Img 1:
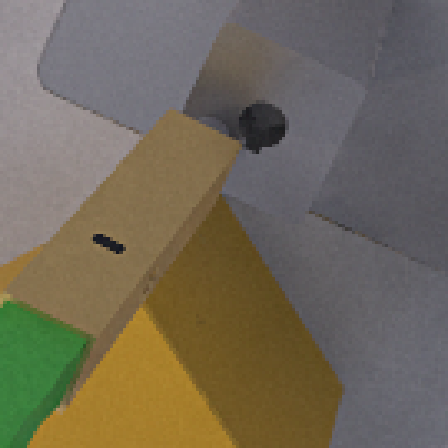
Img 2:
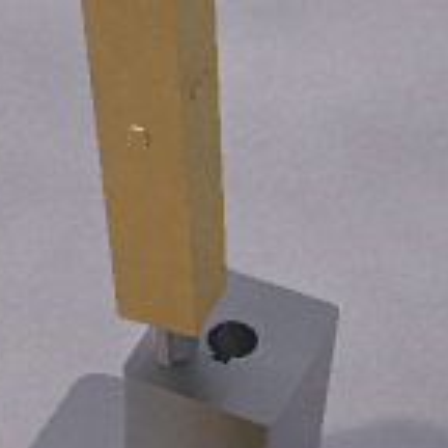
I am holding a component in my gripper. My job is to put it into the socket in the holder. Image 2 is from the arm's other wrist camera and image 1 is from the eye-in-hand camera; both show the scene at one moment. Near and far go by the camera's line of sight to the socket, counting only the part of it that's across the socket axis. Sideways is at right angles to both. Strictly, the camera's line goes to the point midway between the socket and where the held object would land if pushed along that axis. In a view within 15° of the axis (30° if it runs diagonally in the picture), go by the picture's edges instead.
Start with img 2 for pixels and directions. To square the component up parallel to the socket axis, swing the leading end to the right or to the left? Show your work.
Leading end at (176, 345)
20 mm back along its center line: (159, 133)
If it were straight, that would be at (183, 139)
The difference has a component of 24.3 px to the left
At about 14.25 px/mm, that's 24.3 / 14.25 = 1.7 mm
Its rear end leans asin(1.7 / 20) = 5° that way, so its leading end points to the right
Final answer: Left
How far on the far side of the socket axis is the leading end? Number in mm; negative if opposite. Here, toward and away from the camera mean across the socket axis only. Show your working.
Img 2: leading end at (176, 345), socket at (232, 339)
Img 1: leading end at (209, 136), socket at (263, 125)
Let g be the gap along the axis, d the offset away from img 2's camera, and s the offset to the right in img 2
s ≈ -4.5 mm
In img 2 it looks -0.7 mm out along the axis: 0.71 g + 0.71 d + 0.02 s = -0.7
In img 1 it looks 2.7 mm out along the axis: 0.43 g - 0.84 d - 0.33 s = 2.7
Solving: g = 0.4 mm, d = -1.2 mm
Final answer: -1.2
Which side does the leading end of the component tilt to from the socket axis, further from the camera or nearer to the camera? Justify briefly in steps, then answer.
Leading end at (176, 345)
20 mm back along its center line: (159, 133)
If it were straight, that would be at (183, 139)
The difference has a component of 5.9 px further from the camera
At about 9.52 px/mm, that's 5.9 / 9.52 = 0.6 mm
Its rear end leans asin(0.6 / 20) = 2° that way, so its leading end points nearer to the camera
Final answer: Nearer
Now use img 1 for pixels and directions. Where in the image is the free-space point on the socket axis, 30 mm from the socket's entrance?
(182, 298)
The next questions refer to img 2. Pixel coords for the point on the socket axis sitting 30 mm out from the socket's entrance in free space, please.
(257, 5)
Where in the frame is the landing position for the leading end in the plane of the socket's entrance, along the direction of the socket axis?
(176, 348)
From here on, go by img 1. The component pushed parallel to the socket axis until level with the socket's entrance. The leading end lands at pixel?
(210, 134)
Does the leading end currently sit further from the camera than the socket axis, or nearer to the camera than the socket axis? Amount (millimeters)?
2.9 mm further
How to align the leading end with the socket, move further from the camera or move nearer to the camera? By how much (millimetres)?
2.9 mm nearer
